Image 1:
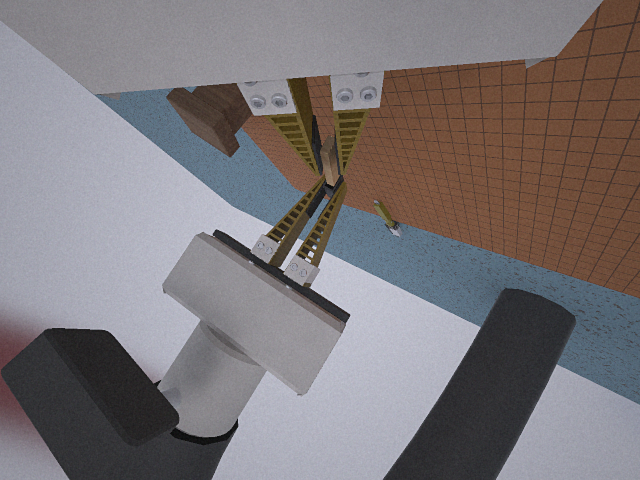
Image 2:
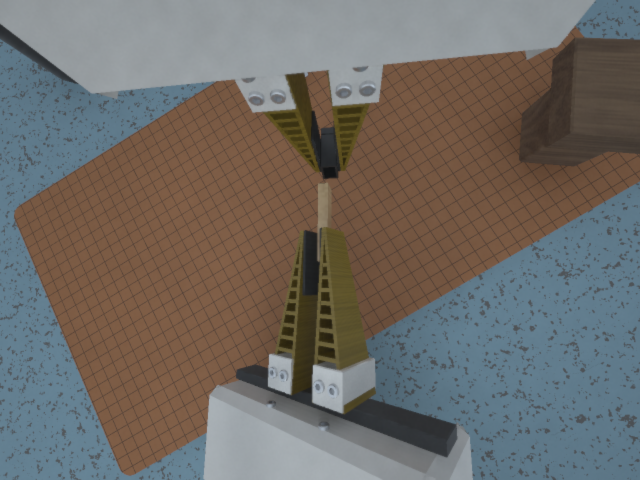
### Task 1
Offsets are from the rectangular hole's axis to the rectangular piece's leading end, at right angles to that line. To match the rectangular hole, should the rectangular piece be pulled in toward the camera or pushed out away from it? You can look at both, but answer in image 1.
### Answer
Pushed out

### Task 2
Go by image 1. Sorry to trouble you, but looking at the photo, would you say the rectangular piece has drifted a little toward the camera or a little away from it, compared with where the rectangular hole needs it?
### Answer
toward

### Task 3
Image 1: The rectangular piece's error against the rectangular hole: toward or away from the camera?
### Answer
Toward

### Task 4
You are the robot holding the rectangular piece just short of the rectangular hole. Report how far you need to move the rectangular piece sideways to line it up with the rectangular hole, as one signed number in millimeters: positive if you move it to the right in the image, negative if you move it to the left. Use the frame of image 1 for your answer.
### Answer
-1.4 mm

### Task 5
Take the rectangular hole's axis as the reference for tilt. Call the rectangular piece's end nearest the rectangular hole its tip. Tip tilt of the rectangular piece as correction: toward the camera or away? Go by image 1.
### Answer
As correction, the tip should be tilted 3° away from the camera.

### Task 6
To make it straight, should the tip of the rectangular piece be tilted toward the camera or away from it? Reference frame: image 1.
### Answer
The tip should be tilted 3° away from the camera.

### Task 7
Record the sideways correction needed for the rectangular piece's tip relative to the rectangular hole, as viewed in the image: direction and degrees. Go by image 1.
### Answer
Right, 4°

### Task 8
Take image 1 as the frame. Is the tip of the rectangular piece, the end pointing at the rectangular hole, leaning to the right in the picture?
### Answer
No

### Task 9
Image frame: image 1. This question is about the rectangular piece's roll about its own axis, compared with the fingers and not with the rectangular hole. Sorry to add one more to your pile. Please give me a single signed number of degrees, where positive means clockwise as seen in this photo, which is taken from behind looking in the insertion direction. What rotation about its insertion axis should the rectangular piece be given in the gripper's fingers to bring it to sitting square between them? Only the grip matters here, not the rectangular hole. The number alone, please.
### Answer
-26

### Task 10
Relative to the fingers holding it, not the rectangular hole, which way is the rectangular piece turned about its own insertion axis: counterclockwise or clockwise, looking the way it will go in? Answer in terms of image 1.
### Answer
Clockwise
